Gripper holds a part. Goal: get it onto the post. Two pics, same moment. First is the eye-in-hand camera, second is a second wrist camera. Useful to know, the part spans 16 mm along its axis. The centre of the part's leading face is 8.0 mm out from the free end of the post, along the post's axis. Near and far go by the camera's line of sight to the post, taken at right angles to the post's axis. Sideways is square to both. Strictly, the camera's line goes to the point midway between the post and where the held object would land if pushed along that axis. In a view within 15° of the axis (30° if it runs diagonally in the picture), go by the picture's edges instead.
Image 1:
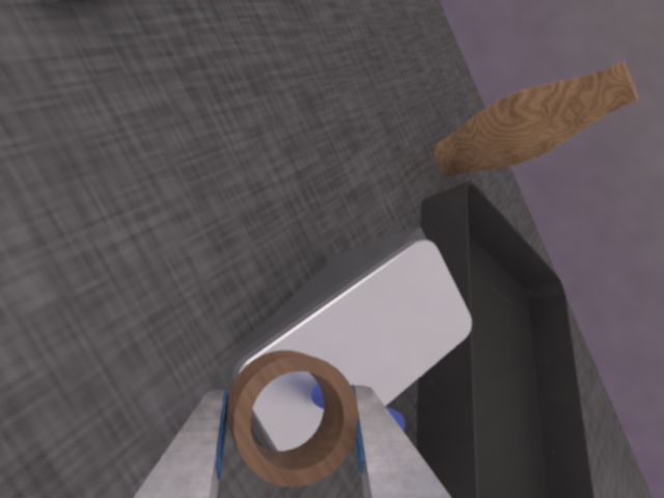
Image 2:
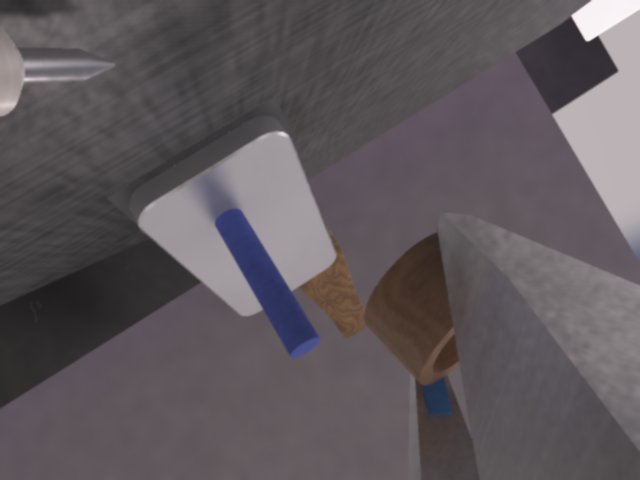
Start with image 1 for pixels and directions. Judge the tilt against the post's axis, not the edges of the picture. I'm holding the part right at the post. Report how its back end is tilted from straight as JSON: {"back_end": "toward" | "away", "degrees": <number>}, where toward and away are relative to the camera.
{"back_end": "toward", "degrees": 10}
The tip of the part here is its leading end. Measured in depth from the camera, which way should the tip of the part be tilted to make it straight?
Toward the camera
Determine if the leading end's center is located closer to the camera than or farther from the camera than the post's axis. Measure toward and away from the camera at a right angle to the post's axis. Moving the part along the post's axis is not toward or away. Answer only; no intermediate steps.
Closer
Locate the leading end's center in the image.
[283, 407]
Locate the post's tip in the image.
[391, 426]
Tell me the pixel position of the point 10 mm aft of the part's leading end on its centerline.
[291, 414]
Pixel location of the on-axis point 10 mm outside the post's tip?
[411, 435]
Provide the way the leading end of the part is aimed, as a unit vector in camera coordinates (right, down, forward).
[-0.28, 0.11, 0.95]
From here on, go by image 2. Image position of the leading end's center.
[413, 280]
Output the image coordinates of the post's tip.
[305, 348]
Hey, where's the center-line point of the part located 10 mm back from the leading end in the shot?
[447, 312]
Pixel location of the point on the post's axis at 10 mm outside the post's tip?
[325, 381]
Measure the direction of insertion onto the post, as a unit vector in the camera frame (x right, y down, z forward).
[-0.51, -0.74, 0.43]
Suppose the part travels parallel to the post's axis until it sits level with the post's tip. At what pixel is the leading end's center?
[391, 252]
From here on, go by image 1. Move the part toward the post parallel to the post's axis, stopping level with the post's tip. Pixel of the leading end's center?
[271, 400]
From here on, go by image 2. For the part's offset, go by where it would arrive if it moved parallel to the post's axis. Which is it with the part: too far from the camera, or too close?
Too close to the camera, 24 mm.
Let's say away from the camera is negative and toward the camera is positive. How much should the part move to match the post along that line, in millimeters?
-24 mm
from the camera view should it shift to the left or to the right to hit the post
to the left
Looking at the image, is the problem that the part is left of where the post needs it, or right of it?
It's right of it.
